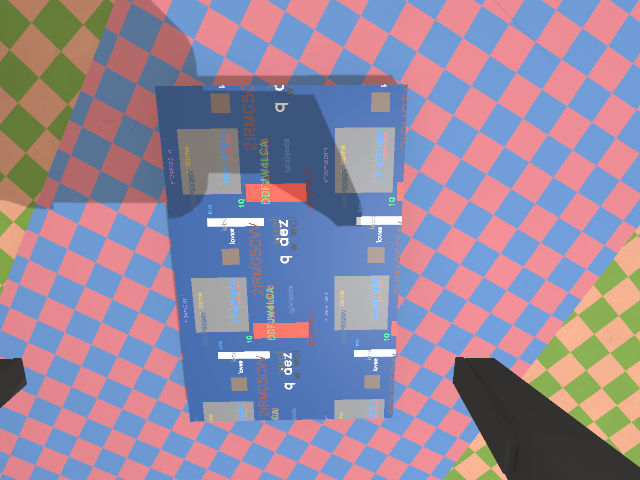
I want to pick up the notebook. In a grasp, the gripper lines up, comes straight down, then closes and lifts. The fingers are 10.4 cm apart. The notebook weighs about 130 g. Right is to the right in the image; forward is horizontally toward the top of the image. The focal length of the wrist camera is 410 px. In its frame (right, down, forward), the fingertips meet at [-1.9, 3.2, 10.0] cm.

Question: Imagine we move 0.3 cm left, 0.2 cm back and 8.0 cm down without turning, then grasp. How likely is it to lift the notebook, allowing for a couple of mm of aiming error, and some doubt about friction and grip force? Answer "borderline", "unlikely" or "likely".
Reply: unlikely
